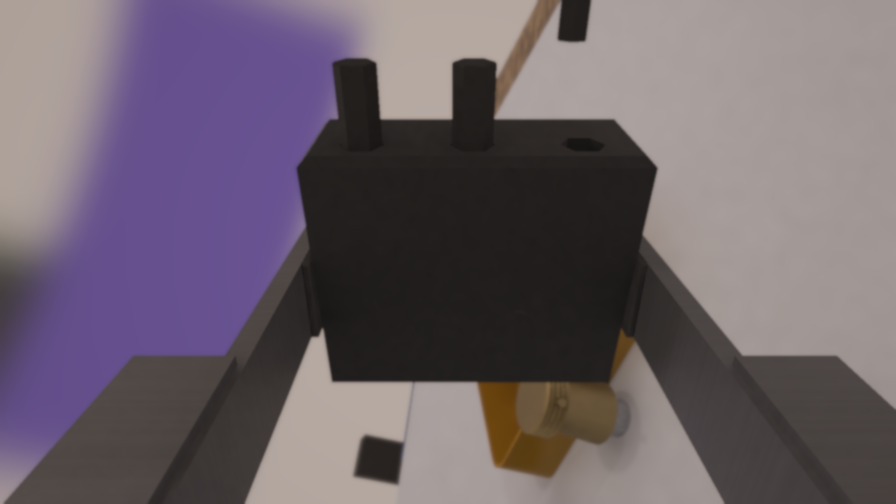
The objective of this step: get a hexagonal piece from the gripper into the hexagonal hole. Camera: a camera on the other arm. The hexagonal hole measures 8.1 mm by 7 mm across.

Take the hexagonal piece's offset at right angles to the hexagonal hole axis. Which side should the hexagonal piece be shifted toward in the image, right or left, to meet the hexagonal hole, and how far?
Right, 4.9 mm
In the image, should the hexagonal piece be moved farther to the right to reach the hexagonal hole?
Yes
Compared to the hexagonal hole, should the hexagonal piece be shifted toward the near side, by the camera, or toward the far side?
Toward the near side, 38.6 mm.
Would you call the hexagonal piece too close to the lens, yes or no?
No
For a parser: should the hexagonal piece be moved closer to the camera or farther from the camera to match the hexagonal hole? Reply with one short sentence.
It should be moved closer to the camera.
